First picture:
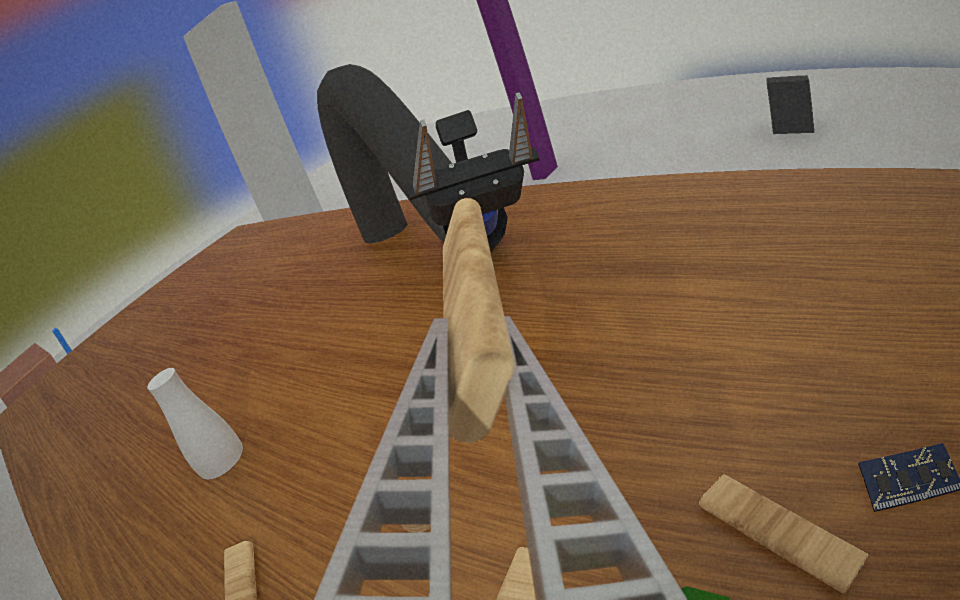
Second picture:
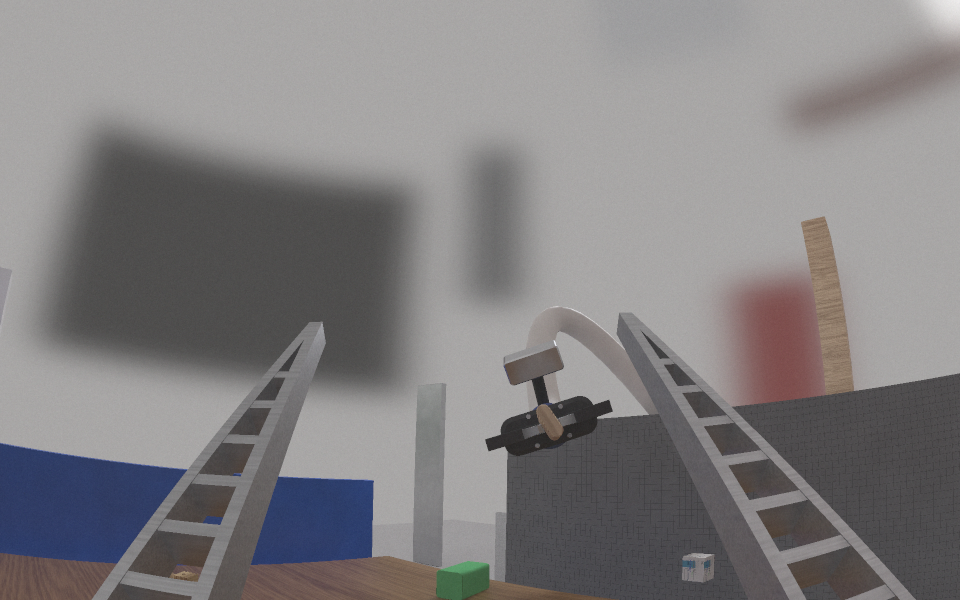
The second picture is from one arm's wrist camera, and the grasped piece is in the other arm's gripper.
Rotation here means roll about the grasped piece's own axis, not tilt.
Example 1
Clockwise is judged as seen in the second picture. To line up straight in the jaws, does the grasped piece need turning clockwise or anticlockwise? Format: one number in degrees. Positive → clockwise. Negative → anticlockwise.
17
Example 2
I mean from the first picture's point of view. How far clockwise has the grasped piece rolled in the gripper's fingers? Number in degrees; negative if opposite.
17
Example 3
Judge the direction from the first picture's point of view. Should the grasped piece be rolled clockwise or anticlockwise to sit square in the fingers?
anticlockwise
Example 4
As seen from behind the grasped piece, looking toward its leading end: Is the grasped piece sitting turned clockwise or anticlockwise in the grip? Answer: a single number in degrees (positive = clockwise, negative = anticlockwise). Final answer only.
17
